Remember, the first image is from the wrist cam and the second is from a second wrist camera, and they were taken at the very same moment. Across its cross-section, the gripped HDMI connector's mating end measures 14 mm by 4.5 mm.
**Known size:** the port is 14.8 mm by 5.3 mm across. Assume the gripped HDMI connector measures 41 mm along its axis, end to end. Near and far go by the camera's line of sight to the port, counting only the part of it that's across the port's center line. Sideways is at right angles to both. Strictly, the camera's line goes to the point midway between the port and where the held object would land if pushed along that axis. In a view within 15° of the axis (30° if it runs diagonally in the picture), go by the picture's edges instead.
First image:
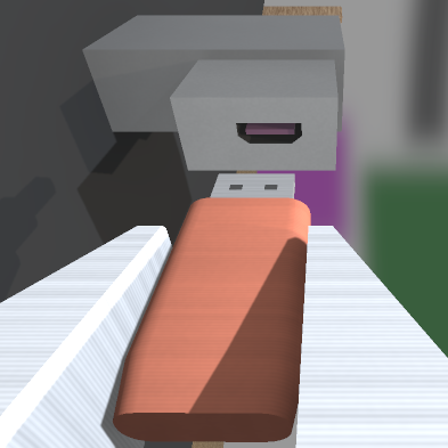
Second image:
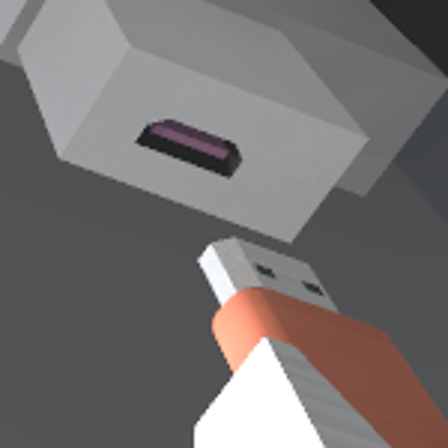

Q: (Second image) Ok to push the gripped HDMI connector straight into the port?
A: Yes. It's lined up and straight, so push it straight in.
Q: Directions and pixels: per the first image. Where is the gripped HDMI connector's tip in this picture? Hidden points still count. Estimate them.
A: [258, 182]
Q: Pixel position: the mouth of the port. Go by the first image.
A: [269, 133]
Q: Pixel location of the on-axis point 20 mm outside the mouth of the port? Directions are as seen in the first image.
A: [258, 187]
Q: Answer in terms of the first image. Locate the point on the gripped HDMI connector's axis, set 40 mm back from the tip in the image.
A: [205, 418]
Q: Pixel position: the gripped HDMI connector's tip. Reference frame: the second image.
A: [260, 263]
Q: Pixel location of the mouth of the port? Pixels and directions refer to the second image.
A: [192, 146]
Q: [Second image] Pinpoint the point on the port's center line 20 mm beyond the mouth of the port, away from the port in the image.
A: [264, 270]
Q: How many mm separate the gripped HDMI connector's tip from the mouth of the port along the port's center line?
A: 18.8 mm
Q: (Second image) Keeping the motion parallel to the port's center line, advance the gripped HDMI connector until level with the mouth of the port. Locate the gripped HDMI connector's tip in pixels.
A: [193, 147]
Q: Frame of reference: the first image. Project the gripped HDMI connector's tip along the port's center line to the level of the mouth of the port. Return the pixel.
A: [268, 133]
